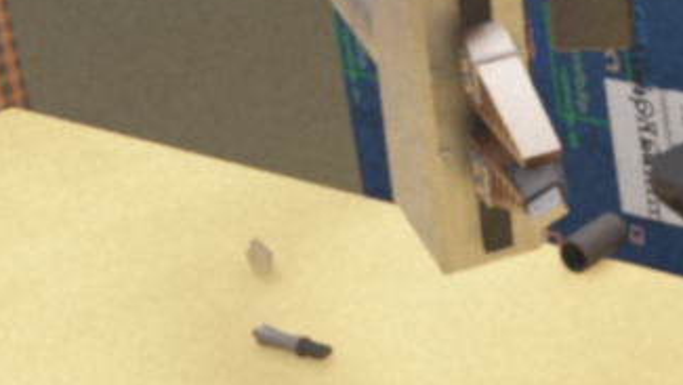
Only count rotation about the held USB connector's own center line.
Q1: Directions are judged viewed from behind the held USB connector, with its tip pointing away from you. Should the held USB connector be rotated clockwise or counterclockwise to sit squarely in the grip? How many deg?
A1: counterclockwise, 28°
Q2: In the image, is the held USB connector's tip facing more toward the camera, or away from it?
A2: toward
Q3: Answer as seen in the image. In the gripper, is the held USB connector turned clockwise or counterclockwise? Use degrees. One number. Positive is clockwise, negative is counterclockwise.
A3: -28
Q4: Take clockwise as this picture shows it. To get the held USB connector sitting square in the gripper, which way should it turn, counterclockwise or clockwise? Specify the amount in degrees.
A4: clockwise, 28°
